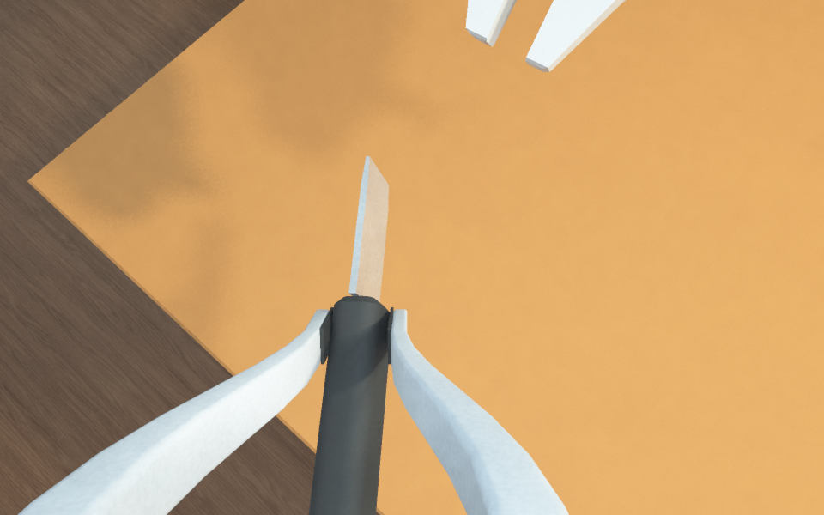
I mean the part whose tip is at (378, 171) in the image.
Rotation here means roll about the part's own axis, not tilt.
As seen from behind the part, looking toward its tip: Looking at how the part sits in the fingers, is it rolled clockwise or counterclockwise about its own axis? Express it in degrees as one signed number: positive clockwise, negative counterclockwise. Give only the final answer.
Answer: -16
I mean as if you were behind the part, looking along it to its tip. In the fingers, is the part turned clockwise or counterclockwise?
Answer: Counterclockwise
